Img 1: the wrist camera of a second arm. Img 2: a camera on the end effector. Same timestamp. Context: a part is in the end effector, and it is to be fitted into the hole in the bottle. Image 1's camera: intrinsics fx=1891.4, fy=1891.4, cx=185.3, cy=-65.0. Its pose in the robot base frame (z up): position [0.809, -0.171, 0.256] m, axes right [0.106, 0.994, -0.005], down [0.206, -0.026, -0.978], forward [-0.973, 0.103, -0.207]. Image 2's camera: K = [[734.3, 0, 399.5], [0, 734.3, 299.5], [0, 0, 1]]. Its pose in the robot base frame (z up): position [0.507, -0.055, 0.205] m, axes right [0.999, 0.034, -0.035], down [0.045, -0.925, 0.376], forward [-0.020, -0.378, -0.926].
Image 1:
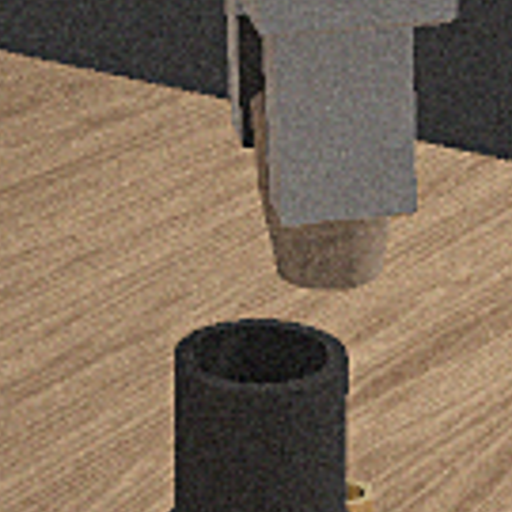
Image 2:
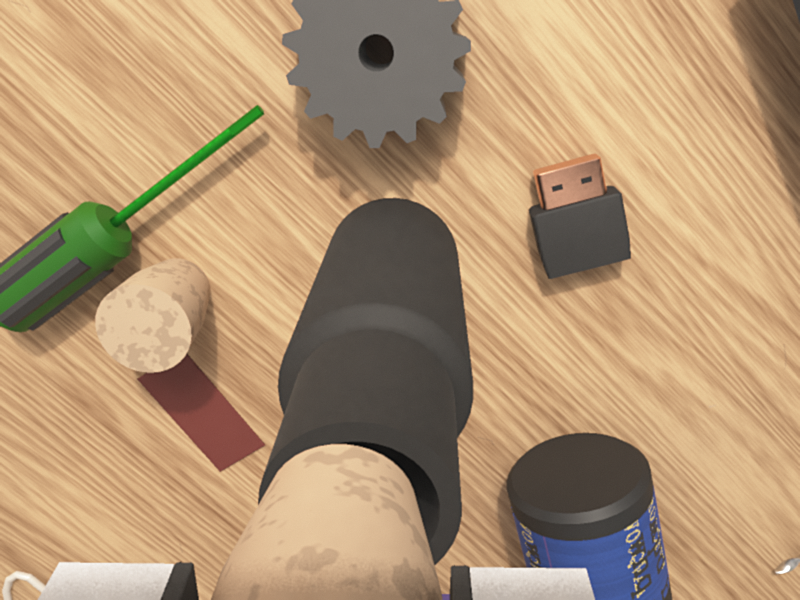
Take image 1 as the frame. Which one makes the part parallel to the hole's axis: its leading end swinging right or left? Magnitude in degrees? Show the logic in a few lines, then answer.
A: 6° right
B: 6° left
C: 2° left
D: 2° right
Leading end at (330, 268)
10 mm back along its center line: (328, 215)
If it were straight, that would be at (330, 214)
The difference has a component of 2.5 px left
At about 5.74 px/mm, that's 2.5 / 5.74 = 0.4 mm
Its rear end leans asin(0.4 / 10) = 2° that way, so its leading end points right
So: C
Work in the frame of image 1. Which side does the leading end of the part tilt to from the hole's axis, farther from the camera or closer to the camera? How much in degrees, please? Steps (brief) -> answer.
Leading end at (330, 268)
10 mm back along its center line: (328, 215)
If it were straight, that would be at (330, 214)
The difference has a component of 0.6 px closer to the camera
At about 2.01 px/mm, that's 0.6 / 2.01 = 0.3 mm
Its rear end leans asin(0.3 / 10) = 2° that way, so its leading end points farther from the camera
So: 2° farther
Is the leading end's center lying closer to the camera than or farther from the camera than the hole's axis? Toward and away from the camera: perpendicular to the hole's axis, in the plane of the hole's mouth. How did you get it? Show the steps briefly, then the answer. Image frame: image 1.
Image 1: leading end at (330, 268), hole at (260, 353)
Image 2: leading end at (342, 505), hole at (359, 510)
Let g be the gap along the axis, d the offset away from image 1's camera, and s the offset to the right in image 1
s ≈ 12.1 mm
In image 1 it looks 14.8 mm out along the axis: 0.91 g + 0.41 d - 0.01 s = 14.8
In image 2 it looks -2.3 mm across the axis (right is positive): -1.0 d + 0.07 s = -2.3
Solving: g = 15.0 mm, d = 3.1 mm
So: Farther
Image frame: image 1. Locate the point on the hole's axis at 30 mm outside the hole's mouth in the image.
(261, 192)
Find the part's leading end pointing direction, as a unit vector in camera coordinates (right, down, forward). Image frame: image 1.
[0.05, 0.97, 0.24]
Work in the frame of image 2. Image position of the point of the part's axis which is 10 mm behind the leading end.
(334, 564)
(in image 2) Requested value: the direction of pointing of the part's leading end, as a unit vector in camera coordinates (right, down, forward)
[0.01, -0.42, 0.91]
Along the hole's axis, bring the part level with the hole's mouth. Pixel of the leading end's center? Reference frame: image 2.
(353, 439)
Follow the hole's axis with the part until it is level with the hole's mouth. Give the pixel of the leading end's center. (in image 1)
(329, 347)
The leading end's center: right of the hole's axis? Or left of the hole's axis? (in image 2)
Left
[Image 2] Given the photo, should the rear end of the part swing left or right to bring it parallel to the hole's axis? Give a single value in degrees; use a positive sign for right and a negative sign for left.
-2
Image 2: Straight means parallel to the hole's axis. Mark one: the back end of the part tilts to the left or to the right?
right
